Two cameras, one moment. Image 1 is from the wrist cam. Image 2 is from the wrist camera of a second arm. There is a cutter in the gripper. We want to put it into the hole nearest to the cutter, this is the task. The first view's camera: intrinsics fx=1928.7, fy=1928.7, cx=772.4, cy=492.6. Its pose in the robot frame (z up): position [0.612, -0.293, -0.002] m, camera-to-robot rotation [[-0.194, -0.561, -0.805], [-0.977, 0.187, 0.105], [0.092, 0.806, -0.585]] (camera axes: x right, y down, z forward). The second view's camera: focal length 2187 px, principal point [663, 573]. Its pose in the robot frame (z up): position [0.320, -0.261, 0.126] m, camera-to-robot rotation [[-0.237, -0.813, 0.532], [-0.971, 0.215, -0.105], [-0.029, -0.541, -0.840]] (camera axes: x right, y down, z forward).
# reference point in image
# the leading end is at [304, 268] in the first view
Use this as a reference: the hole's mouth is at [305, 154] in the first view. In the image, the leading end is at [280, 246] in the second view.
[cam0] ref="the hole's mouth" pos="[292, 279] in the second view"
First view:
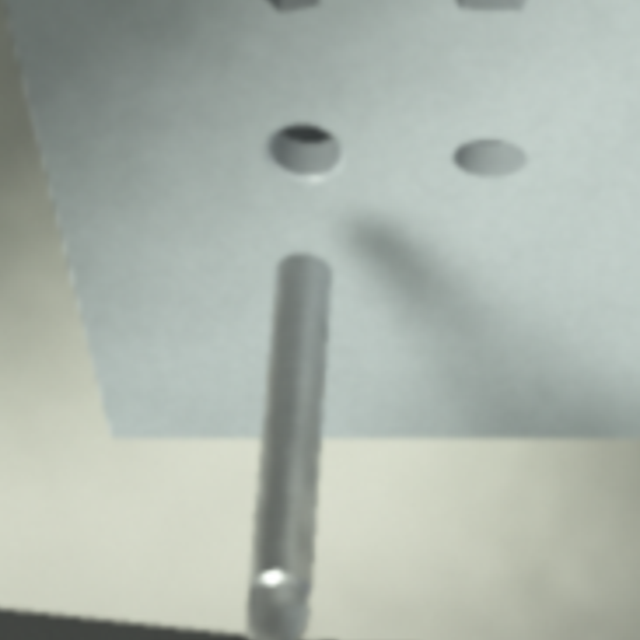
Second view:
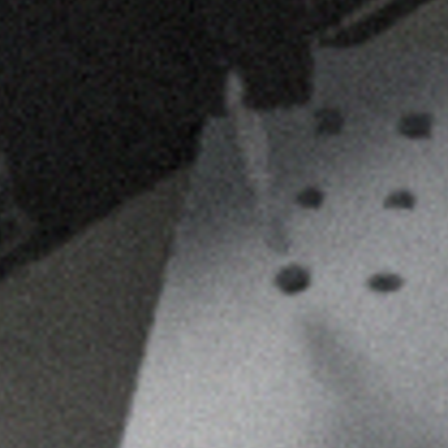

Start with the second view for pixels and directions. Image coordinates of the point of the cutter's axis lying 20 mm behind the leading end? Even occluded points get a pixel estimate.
[251, 138]

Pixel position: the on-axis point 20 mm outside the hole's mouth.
[266, 176]

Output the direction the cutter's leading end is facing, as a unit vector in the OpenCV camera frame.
[0.03, 0.54, 0.84]

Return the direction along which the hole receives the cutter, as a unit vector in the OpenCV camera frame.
[0.03, 0.54, 0.84]

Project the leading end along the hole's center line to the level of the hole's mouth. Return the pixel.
[292, 290]

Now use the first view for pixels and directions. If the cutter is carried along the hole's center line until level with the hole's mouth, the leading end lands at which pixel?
[310, 174]

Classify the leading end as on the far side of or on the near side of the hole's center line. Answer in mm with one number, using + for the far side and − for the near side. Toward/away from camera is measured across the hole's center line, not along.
2

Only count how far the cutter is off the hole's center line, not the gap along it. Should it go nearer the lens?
Yes

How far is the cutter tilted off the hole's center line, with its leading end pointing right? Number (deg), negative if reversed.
0
